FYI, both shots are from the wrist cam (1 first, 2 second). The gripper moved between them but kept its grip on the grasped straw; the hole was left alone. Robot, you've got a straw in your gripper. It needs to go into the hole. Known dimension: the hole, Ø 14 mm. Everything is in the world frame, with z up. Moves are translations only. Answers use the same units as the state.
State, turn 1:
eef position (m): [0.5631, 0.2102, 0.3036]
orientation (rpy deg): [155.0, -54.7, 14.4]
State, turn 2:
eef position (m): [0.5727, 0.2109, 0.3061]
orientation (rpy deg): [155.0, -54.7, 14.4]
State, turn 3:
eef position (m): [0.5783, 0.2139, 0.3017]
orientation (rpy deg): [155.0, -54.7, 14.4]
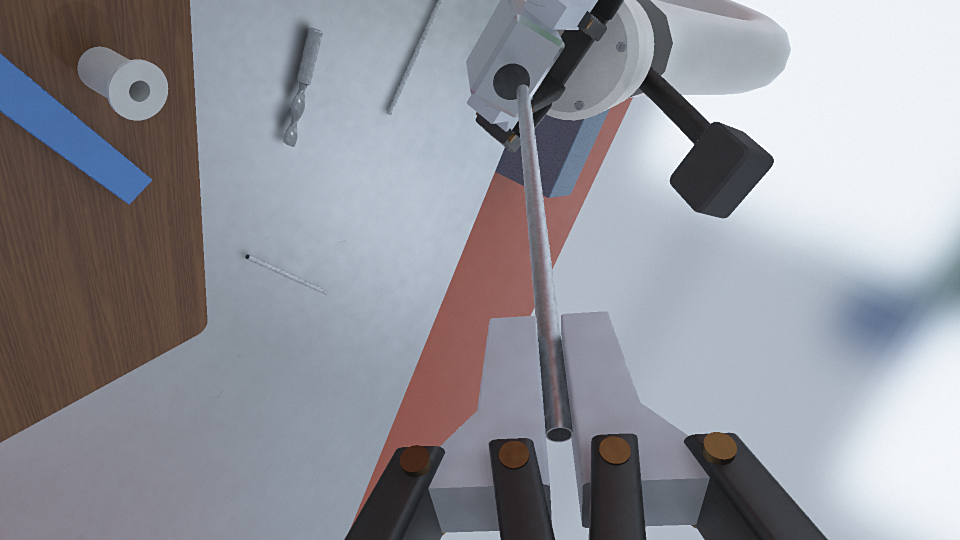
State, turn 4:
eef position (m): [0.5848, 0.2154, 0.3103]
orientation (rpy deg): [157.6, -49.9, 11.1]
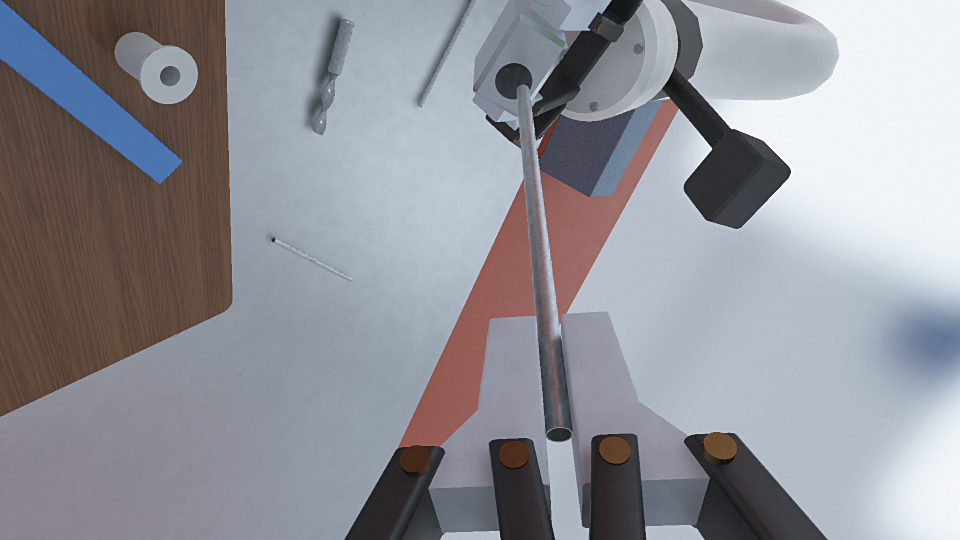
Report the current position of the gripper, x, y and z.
[0.5848, 0.2154, 0.3103]
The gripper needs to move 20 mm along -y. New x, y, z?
[0.5848, 0.1954, 0.3103]
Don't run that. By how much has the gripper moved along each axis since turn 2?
[0.0121, 0.0045, 0.0042]
